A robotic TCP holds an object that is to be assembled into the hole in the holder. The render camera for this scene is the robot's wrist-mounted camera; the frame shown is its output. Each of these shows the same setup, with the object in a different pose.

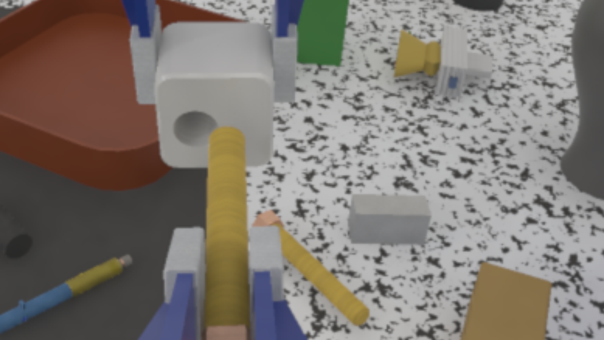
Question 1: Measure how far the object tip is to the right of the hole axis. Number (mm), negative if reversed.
8.7
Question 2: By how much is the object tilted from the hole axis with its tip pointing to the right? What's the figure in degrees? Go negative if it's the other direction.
-0.8
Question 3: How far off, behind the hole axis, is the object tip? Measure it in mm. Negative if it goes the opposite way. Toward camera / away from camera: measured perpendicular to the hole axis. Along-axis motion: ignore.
-3.6
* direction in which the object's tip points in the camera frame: [-0.04, -0.63, 0.77]

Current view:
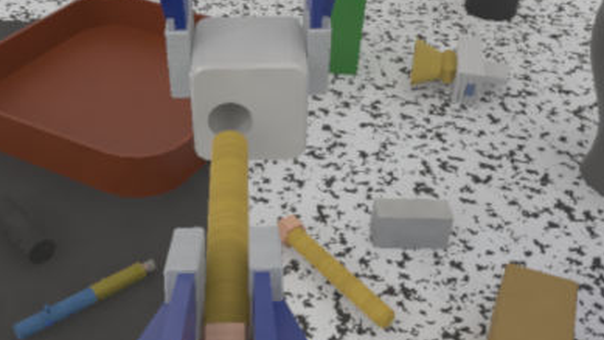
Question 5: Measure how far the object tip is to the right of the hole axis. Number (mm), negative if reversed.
0.0
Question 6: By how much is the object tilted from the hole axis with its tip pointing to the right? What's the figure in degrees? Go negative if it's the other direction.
0.0
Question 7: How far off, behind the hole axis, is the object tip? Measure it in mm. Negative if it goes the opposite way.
0.0
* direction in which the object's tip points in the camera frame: [-0.03, -0.61, 0.79]

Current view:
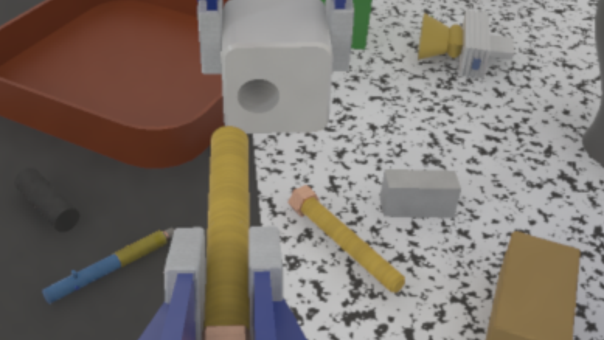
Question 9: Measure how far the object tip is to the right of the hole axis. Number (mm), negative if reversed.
-8.3
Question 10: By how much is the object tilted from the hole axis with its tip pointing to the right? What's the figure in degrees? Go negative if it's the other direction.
0.0
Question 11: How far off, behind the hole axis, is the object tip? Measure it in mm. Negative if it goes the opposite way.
-5.1
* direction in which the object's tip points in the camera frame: [-0.03, -0.63, 0.77]

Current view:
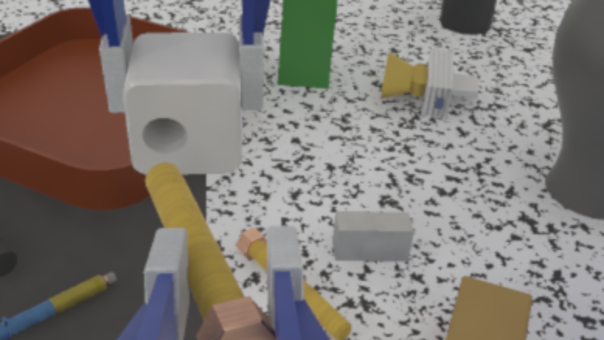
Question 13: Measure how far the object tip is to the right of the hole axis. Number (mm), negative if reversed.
0.8
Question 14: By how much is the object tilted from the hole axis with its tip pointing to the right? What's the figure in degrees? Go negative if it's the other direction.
-15.3
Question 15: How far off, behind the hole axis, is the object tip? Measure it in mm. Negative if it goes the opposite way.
3.8
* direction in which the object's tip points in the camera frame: [-0.33, -0.41, 0.85]

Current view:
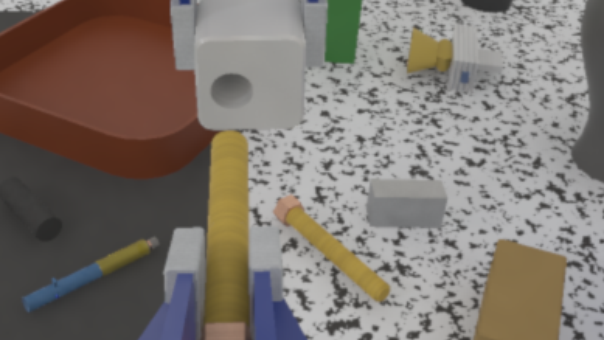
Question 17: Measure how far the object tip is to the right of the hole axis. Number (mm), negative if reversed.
-0.3
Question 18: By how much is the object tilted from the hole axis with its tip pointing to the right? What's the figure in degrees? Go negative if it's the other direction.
0.0
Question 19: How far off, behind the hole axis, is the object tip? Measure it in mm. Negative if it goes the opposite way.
-0.4
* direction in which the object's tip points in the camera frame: [-0.03, -0.61, 0.79]

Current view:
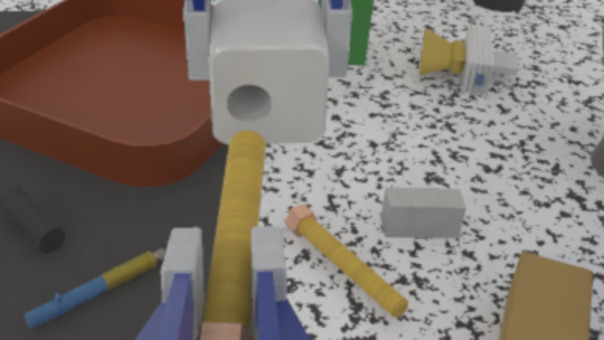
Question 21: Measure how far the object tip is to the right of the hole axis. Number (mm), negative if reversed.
-0.5
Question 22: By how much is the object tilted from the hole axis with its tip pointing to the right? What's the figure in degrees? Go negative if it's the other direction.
4.8
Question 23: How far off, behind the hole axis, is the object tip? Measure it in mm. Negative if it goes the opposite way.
5.4
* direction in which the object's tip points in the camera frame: [0.06, -0.61, 0.79]

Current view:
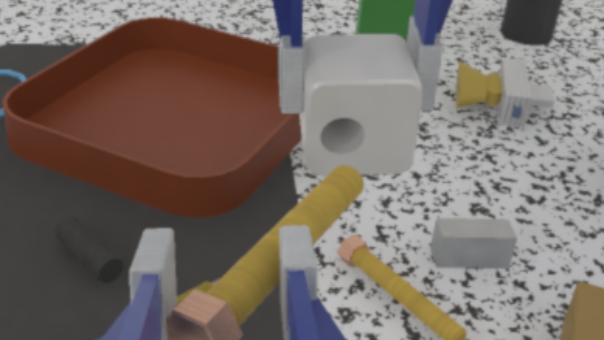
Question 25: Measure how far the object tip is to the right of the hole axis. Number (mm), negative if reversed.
-0.4
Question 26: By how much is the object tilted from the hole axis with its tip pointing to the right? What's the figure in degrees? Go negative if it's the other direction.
29.0
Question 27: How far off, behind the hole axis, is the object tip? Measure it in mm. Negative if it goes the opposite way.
2.0
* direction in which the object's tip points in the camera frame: [0.50, -0.39, 0.78]

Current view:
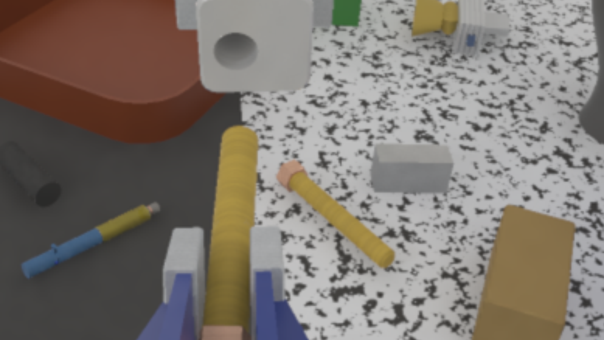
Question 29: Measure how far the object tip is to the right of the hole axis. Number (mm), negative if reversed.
1.3
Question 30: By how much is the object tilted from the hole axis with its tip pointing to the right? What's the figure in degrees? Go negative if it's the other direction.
2.9
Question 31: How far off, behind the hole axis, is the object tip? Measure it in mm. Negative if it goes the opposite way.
11.1
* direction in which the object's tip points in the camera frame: [0.02, -0.63, 0.77]
